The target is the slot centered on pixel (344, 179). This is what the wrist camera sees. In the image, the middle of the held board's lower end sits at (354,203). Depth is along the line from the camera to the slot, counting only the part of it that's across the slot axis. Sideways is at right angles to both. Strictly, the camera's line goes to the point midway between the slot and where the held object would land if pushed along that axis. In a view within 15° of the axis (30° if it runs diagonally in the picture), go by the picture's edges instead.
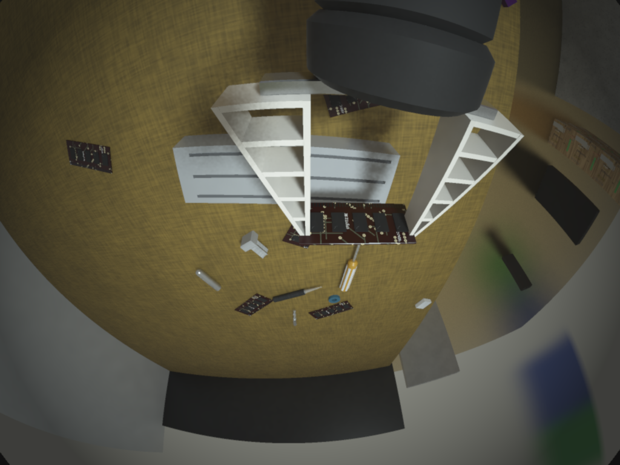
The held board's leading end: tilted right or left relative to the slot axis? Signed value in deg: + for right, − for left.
7

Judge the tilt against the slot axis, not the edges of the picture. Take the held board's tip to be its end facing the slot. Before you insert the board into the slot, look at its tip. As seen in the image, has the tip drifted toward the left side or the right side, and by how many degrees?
The right side, 7 degrees

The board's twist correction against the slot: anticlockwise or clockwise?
The twist correction is clockwise.

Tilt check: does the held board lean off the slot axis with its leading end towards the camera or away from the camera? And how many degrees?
Towards, 9 degrees

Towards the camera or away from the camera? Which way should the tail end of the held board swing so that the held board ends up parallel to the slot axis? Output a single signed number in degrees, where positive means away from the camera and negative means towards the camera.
-9

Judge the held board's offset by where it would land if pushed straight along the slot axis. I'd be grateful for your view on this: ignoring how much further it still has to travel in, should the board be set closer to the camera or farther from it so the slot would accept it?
farther

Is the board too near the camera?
Yes

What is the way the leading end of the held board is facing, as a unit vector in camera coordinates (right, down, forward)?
[0.00, -0.80, 0.60]

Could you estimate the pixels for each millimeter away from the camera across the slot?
1.0

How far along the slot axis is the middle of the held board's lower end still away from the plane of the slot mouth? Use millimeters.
44.5 mm

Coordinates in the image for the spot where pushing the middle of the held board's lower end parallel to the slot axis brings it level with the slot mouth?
(343,172)

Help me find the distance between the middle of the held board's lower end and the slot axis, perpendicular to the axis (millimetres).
7.5 mm
